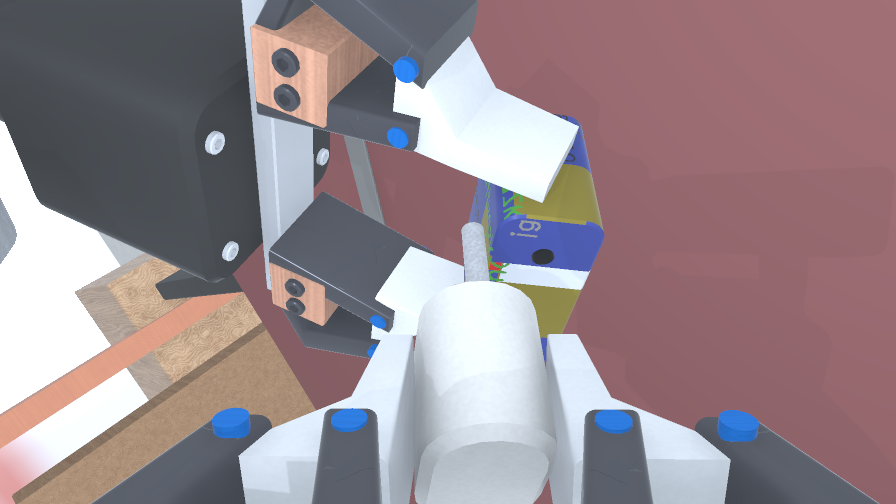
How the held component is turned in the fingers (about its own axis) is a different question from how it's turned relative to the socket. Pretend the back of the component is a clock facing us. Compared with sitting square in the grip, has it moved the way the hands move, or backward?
It has moved the way the hands move, 8.9°.
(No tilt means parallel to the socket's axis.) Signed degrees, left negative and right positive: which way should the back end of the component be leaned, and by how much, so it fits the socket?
-3.2°
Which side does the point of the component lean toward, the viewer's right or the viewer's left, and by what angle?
The viewer's left, 3.2°
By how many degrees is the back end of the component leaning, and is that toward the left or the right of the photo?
3.2°, toward the right.
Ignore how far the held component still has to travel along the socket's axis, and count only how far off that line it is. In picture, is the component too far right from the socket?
No
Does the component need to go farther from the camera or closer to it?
Farther from the camera, by 9 mm.
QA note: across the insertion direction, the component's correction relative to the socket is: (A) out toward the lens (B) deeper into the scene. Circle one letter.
B
